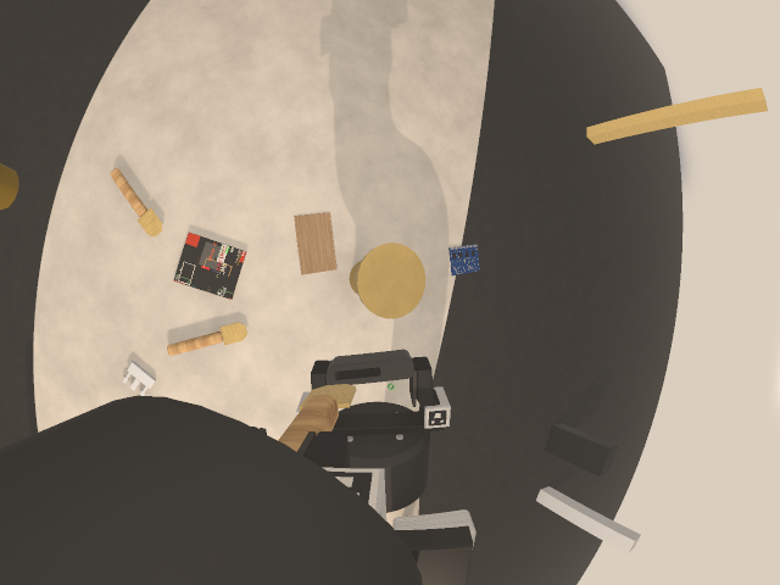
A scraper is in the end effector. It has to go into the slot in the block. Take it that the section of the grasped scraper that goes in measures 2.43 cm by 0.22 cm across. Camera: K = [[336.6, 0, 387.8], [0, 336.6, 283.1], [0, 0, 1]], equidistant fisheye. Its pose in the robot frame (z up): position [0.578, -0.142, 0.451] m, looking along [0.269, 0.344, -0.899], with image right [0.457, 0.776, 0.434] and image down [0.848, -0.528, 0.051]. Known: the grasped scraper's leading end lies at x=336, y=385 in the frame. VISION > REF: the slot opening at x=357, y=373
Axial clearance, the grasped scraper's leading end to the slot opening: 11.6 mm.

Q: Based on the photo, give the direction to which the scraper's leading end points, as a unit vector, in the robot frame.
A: [0.27, 0.37, -0.89]
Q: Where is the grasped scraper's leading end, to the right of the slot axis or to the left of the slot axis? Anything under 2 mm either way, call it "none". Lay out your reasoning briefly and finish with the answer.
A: Leading end at x=336, y=385, slot at x=357, y=373
Gap along the axis ≈ 11.6 mm
Pushed straight in, it lands at x=339, y=379
Its miss has a component of 15.7 px left
Scale that way ≈ 1.68 px/mm
Offset = 15.7 / 1.68 = 9.3 mm
So: left
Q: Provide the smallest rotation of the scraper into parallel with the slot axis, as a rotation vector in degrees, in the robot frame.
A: [-3, 1, 0]
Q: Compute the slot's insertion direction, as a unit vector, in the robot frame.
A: [0.25, 0.33, -0.91]
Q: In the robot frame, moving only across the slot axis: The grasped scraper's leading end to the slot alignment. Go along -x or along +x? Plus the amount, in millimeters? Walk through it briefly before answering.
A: Move right ≈ 9.3 mm, along [0.71, 0.57, 0.41]
Move to the far side ≈ -7.2 mm, along [0.65, -0.75, -0.09]
x: 9.3 × 0.71 + -7.2 × 0.65 = 1.9 mm
So: 1.9 mm +x
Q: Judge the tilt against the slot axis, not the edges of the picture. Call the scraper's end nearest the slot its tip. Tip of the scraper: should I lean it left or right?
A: Left.
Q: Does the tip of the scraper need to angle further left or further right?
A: Further left
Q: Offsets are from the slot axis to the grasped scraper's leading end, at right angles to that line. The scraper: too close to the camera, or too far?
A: Too far
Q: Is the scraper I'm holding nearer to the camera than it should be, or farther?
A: It's farther than it should be.
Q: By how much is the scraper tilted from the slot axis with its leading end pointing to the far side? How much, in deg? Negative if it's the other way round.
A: -1
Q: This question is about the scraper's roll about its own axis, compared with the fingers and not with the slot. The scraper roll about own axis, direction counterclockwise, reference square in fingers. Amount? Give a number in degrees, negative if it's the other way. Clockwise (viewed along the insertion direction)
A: +6
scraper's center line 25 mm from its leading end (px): x=327, y=400
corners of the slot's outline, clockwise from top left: x=334, y=371, x=380, y=367, x=381, y=375, x=335, y=380
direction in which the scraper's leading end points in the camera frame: [0.03, -0.01, 1.00]
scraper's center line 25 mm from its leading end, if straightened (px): x=330, y=400
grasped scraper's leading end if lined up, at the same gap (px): x=356, y=379
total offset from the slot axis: 11.8 mm
